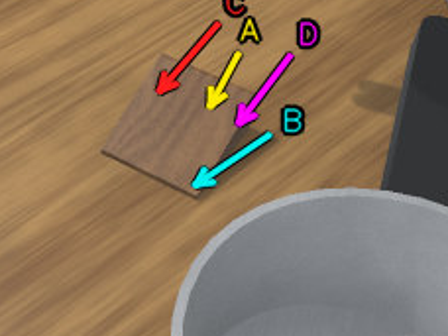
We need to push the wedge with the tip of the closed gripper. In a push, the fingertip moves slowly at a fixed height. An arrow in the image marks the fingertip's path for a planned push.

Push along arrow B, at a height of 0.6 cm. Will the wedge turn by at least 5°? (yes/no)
yes
